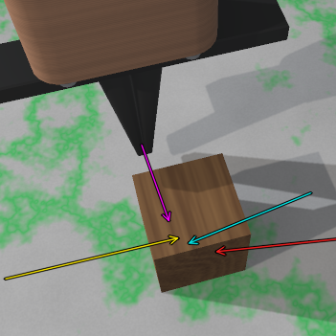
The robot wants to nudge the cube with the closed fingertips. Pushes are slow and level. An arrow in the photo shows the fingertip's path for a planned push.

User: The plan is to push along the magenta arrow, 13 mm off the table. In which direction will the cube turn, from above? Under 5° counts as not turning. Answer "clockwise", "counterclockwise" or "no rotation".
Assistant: counterclockwise
